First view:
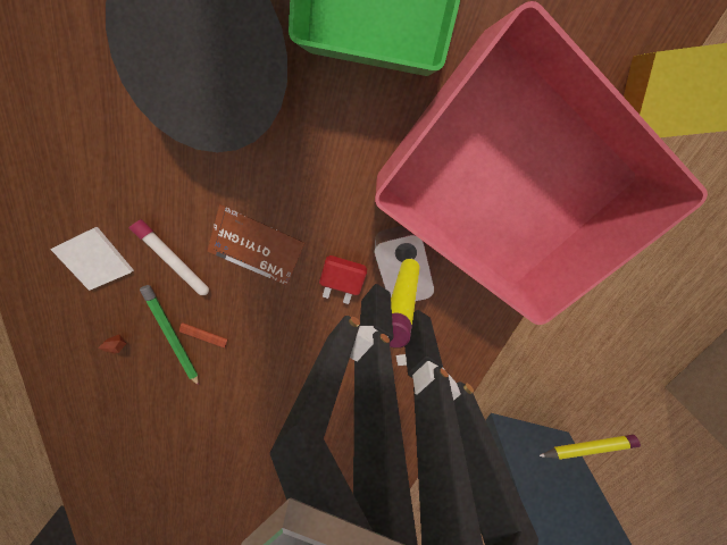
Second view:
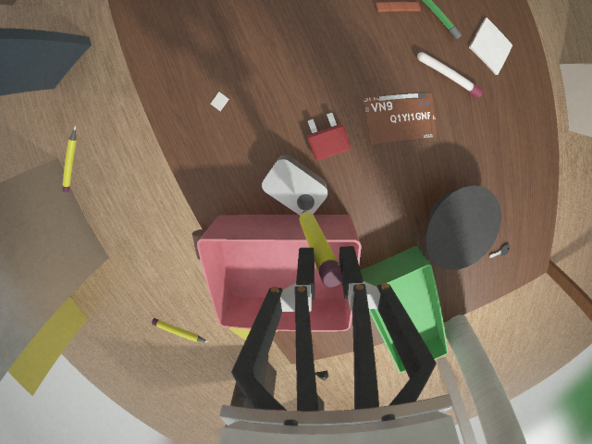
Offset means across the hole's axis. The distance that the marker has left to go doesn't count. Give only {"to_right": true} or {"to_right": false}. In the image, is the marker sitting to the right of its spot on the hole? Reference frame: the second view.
{"to_right": false}
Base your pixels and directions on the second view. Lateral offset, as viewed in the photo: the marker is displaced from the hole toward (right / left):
Left
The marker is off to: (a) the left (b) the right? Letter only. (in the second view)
a
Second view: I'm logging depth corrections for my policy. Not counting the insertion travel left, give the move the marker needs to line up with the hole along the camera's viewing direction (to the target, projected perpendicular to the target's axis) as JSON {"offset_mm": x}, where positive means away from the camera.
{"offset_mm": -3.9}
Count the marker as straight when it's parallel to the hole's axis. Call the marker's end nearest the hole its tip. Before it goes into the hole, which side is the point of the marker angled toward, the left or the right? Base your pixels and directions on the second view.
It's angled toward the left.
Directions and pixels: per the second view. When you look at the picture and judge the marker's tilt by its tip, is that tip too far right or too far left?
The tip is too far left.
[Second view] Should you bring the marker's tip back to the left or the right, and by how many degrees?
The right, 11°
